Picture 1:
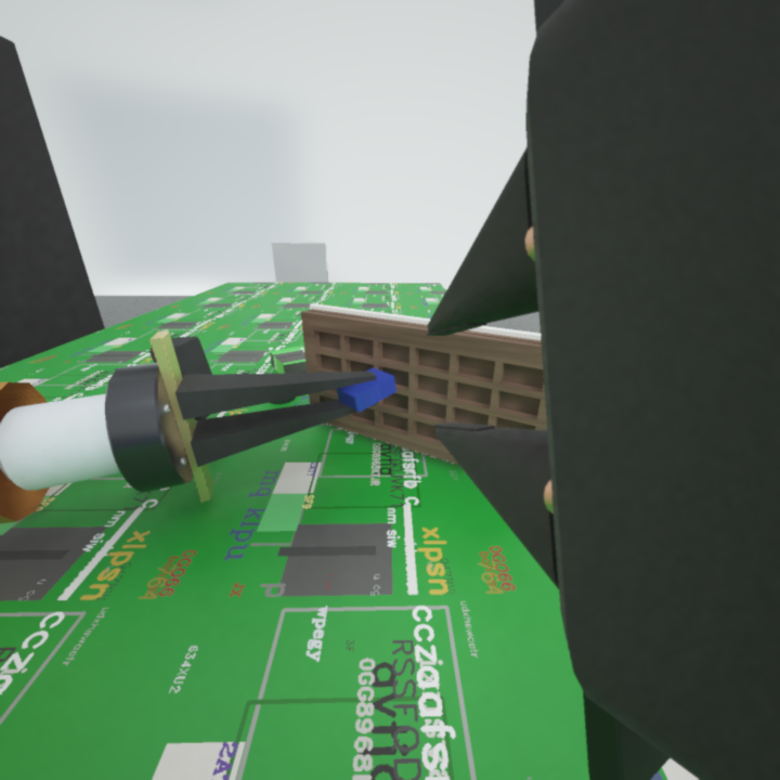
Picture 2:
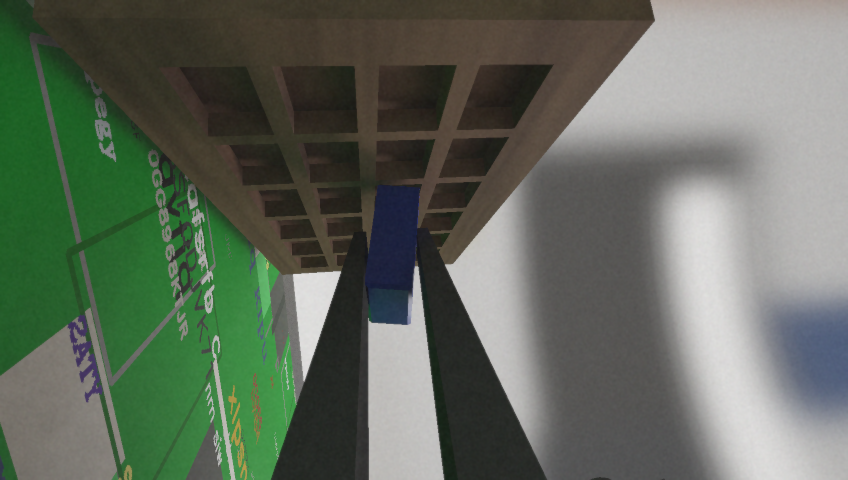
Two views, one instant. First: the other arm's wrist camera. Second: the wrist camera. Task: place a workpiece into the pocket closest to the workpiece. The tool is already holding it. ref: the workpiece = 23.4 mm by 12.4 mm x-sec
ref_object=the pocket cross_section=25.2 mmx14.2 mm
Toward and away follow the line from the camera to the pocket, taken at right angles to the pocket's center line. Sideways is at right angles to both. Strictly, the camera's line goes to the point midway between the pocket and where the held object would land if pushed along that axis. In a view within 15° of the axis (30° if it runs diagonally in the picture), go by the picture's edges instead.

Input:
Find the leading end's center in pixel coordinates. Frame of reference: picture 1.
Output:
(385, 378)
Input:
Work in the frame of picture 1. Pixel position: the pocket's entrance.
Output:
(393, 378)
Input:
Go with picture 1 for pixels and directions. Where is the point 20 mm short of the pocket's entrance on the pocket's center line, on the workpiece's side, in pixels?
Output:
(379, 387)
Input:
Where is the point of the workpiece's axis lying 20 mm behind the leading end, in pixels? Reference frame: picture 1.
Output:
(363, 390)
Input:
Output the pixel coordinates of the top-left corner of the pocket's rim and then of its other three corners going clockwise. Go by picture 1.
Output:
(378, 365), (409, 372), (408, 390), (378, 383)
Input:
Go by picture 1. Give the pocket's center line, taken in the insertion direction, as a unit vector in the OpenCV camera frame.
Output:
[0.49, -0.36, 0.80]
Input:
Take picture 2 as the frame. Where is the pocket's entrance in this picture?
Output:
(396, 198)
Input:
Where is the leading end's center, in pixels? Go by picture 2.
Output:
(399, 208)
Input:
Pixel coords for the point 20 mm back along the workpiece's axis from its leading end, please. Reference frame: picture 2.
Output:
(393, 261)
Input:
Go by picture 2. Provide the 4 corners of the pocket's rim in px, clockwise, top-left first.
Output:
(375, 185), (422, 183), (414, 210), (374, 212)
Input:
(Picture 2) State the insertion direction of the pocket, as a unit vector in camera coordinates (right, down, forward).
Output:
[-0.09, -0.97, 0.25]
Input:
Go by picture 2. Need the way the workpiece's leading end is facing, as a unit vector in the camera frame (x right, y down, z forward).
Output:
[0.05, -0.83, 0.56]
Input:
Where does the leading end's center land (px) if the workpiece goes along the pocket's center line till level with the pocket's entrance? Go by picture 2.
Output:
(398, 194)
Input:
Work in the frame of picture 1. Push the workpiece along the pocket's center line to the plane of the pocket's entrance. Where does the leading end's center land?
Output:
(388, 376)
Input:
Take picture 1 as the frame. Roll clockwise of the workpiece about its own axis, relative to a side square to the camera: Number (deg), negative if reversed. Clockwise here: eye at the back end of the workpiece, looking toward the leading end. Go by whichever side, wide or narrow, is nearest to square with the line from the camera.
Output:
+32
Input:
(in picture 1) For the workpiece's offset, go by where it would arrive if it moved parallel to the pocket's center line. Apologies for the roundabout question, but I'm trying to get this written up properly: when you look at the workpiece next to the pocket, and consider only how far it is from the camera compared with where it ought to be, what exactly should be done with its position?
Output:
Move it closer to the camera
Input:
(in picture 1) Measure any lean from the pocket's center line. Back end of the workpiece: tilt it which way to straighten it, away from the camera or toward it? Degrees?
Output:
Toward the camera, 21°
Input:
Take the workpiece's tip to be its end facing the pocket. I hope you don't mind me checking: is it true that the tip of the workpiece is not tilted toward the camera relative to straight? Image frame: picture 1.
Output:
No
